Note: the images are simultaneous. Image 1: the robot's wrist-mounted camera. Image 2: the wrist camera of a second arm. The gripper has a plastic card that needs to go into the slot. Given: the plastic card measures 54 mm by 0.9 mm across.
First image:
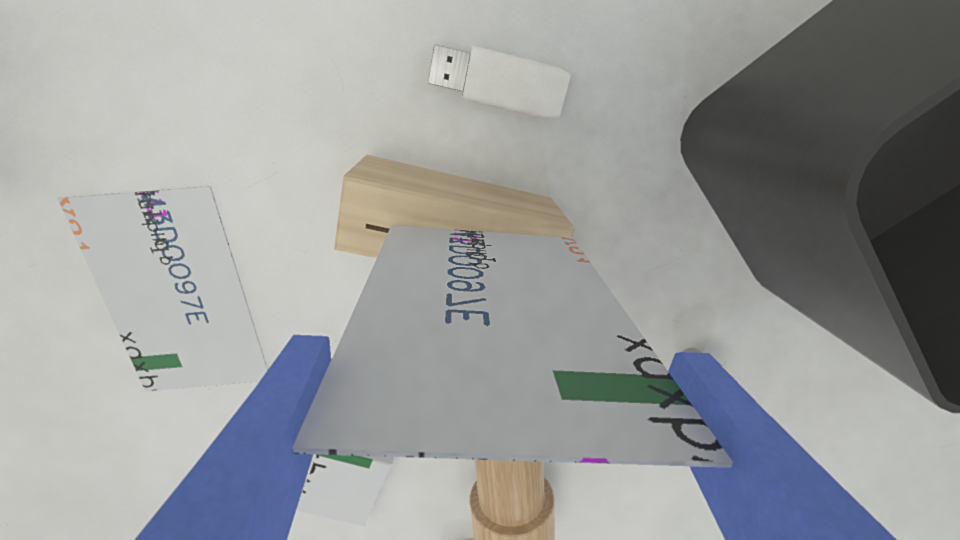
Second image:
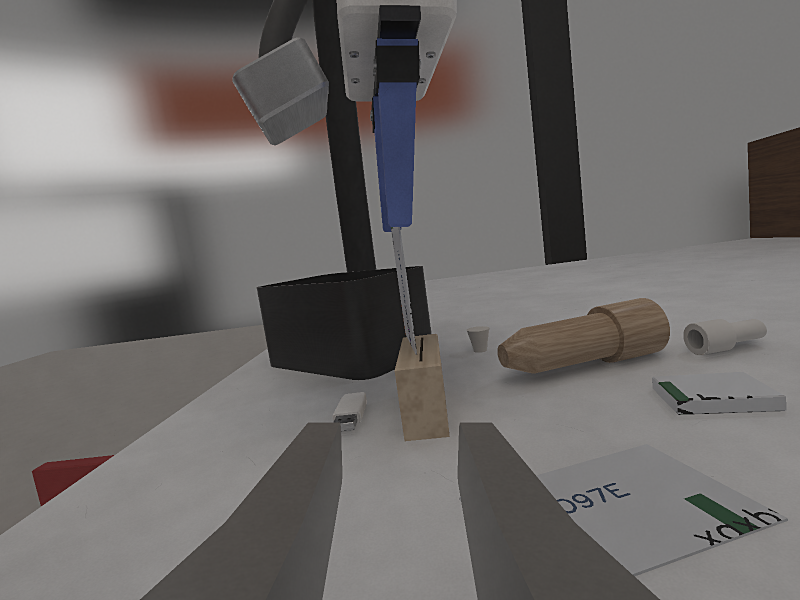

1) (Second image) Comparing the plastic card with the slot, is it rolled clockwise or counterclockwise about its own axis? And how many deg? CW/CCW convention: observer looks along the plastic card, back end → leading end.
counterclockwise, 8.7°
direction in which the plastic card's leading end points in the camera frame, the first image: [-0.05, -0.40, 0.92]
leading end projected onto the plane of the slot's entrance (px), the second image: (411, 346)

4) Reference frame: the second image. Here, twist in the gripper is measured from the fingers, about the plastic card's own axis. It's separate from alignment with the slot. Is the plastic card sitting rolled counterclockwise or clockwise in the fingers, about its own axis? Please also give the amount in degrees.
0.0°
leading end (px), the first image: (483, 232)

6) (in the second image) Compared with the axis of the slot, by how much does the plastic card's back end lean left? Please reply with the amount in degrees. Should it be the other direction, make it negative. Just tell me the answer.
0.0
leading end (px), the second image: (410, 343)
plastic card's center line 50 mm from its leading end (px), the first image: (497, 314)
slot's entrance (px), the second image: (421, 348)

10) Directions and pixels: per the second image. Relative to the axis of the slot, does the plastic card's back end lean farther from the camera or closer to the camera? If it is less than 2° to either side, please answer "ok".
ok
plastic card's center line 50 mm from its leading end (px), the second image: (399, 259)
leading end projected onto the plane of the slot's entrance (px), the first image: (483, 230)
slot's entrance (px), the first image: (456, 245)

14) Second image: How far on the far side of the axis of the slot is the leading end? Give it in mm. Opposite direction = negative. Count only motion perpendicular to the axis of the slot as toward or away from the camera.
7

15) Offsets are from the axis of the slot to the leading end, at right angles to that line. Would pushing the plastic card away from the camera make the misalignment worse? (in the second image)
Yes
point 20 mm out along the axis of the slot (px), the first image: (456, 271)

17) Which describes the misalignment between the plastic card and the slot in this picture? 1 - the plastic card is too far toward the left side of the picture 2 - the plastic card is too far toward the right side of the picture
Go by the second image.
1

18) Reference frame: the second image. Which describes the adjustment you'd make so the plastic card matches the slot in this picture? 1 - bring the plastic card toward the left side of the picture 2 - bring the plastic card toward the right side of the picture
2

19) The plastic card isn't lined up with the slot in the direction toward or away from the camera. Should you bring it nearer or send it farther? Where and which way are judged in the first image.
Farther

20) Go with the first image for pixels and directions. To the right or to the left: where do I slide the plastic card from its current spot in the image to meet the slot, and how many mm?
To the left, 9 mm
